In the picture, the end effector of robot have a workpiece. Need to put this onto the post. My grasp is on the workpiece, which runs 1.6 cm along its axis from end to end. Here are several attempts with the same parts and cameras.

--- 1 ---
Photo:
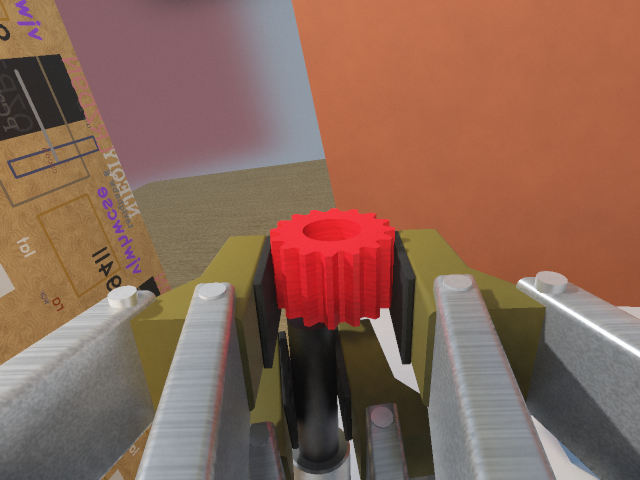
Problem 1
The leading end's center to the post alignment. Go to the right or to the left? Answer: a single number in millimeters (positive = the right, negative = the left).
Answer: -5.8
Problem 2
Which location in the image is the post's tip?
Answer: (310, 315)
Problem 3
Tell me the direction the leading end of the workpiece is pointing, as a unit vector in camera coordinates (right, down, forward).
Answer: [0.04, 0.91, 0.40]

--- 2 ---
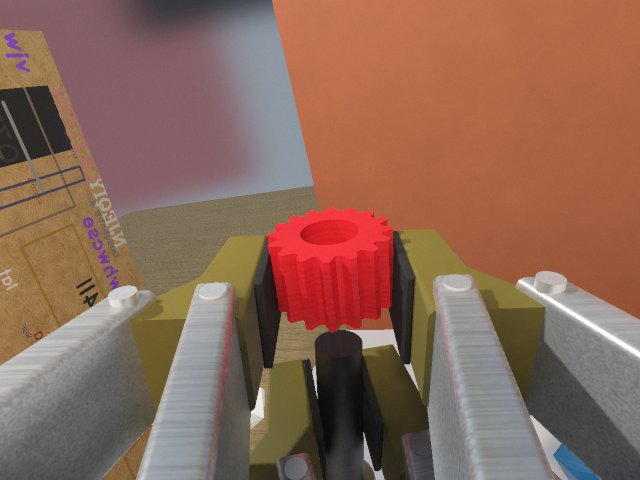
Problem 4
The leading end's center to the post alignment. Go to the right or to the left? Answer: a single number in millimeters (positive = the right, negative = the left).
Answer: 0.3
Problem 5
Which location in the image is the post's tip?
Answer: (338, 342)
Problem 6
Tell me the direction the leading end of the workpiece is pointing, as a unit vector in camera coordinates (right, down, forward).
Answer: [0.09, 0.89, 0.44]

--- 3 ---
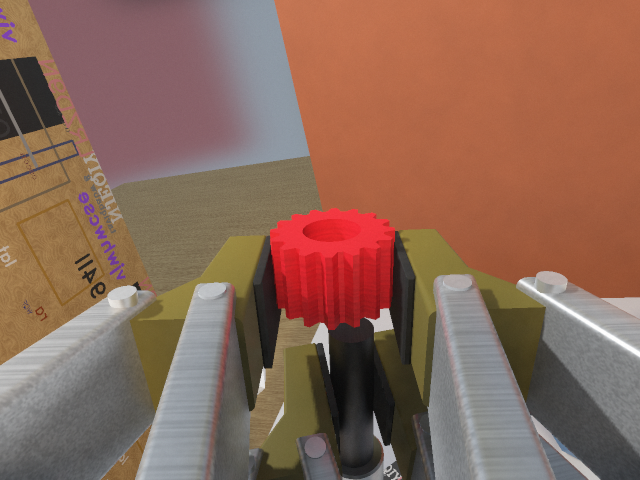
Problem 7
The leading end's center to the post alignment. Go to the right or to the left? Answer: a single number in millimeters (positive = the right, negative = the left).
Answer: 3.8
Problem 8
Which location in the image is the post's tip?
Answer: (351, 328)
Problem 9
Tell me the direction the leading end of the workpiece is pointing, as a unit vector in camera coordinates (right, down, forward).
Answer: [0.05, 0.91, 0.41]
